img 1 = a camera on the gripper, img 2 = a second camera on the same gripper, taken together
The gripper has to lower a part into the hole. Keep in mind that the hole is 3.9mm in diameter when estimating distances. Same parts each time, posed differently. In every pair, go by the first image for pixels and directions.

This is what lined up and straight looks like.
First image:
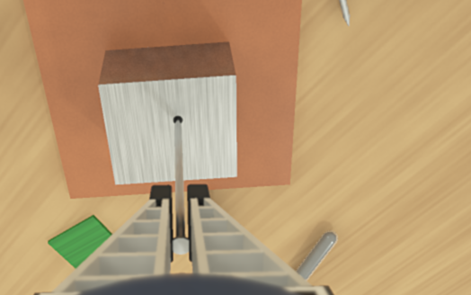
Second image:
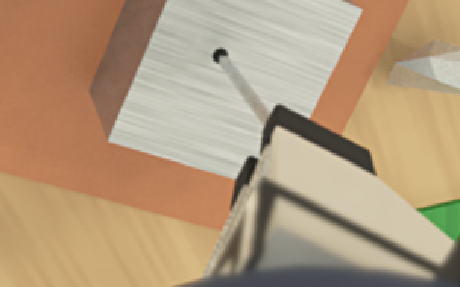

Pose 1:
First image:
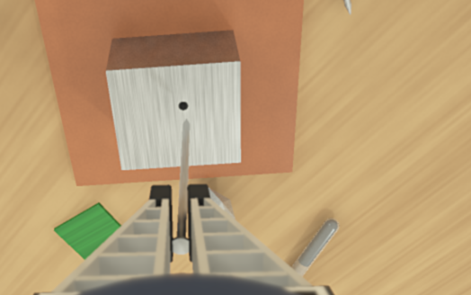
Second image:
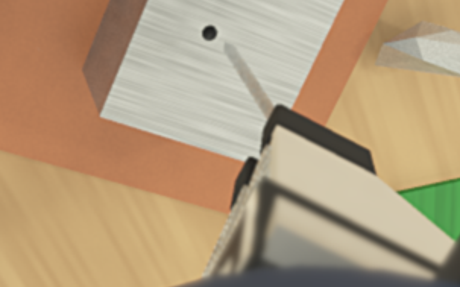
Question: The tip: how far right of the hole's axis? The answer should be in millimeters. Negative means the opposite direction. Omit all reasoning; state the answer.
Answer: 1
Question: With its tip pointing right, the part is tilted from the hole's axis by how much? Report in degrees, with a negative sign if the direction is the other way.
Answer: 3
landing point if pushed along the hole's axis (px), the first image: [186, 108]
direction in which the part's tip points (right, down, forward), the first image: [0.03, -0.65, 0.76]

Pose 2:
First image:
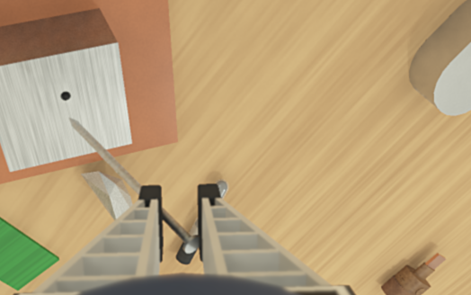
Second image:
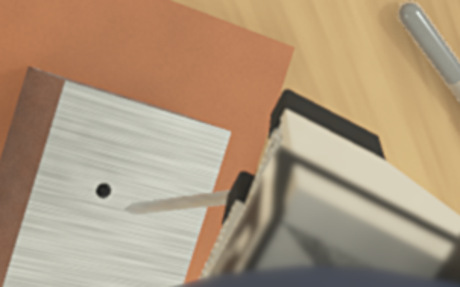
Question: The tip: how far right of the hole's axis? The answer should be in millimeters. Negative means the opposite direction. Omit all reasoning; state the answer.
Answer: -1
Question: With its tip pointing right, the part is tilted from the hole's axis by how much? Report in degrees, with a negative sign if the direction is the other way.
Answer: -18
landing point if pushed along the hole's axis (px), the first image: [62, 97]
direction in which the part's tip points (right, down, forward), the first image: [-0.60, -0.61, 0.51]

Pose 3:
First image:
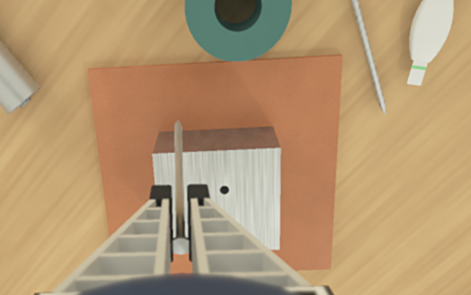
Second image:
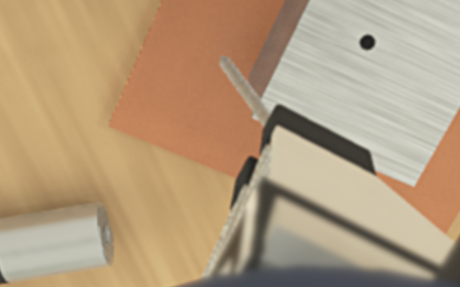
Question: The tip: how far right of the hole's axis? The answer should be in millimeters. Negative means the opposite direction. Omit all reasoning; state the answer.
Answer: -20
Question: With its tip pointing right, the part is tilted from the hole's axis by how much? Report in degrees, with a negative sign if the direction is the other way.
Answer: -4
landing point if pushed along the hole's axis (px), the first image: [178, 119]
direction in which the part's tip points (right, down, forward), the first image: [-0.02, -0.64, 0.76]

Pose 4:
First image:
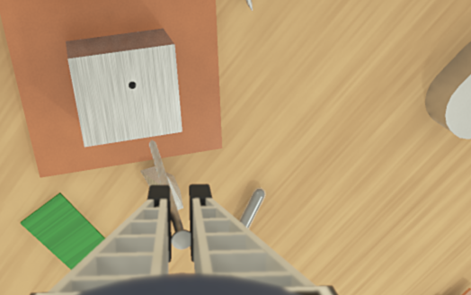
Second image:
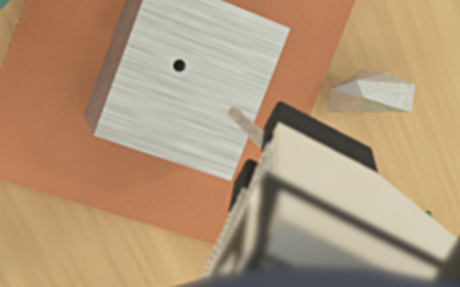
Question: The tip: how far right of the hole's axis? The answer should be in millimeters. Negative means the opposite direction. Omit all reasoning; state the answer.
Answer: -1
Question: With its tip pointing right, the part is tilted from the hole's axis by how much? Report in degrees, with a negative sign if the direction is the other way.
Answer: 2
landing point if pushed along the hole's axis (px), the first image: [130, 85]
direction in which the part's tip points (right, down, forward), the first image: [-0.17, -0.53, 0.83]
